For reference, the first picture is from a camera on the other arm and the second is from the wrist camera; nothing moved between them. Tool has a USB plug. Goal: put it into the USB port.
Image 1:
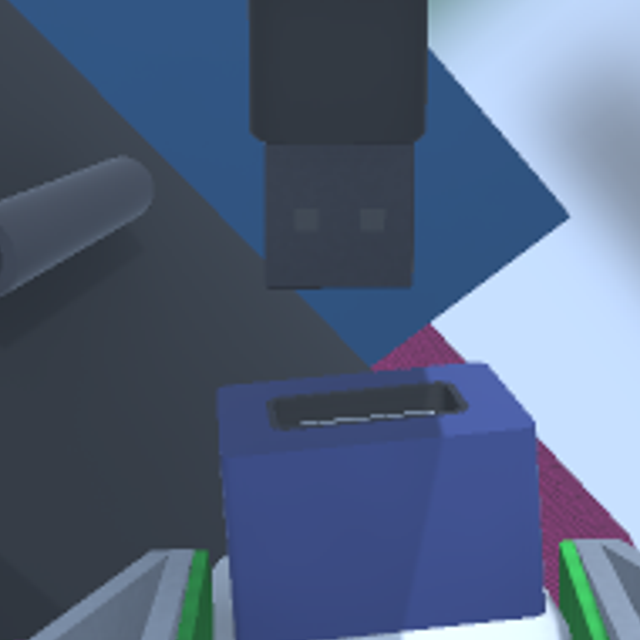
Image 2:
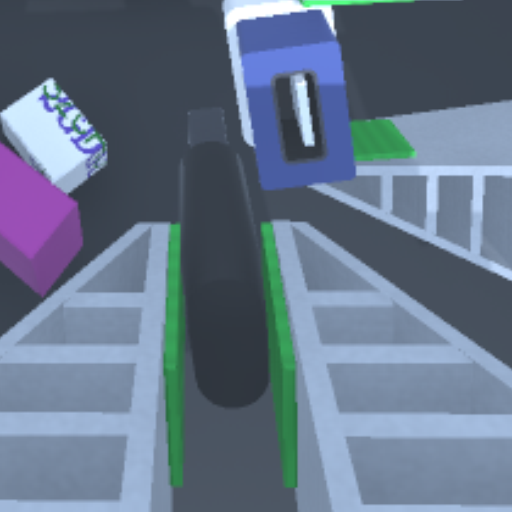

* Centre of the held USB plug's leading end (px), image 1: x=337, y=281
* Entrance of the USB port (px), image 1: x=365, y=405
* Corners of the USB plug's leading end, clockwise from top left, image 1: x=264, y=275, x=405, y=273, x=413, y=288, x=264, y=290
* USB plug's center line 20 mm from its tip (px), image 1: x=338, y=39
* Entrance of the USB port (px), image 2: x=299, y=117
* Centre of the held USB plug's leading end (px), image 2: x=209, y=150
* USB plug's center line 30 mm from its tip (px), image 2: x=224, y=294
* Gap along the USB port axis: 5.8 mm
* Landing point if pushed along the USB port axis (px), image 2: x=208, y=129
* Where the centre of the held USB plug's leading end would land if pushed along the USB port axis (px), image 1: x=341, y=349
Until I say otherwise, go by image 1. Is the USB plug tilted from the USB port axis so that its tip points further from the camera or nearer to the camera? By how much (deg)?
Further, 1.3°
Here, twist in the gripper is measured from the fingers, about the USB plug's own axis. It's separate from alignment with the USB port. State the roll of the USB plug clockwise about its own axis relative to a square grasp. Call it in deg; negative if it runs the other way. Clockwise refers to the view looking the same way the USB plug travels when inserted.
-4.0
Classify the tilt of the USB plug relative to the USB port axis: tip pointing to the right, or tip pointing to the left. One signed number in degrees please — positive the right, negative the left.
-4.1
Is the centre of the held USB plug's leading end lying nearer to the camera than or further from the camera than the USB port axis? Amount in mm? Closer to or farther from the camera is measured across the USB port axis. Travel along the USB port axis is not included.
Further, 12.6 mm
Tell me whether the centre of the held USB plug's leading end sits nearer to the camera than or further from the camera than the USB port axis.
Further
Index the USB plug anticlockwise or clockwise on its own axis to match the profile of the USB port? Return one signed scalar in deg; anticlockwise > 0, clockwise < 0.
3.0
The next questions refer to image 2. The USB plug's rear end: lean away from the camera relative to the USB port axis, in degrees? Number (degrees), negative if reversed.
-3.9
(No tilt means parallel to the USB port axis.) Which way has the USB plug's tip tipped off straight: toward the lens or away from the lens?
Away from the lens, by 3.9°.
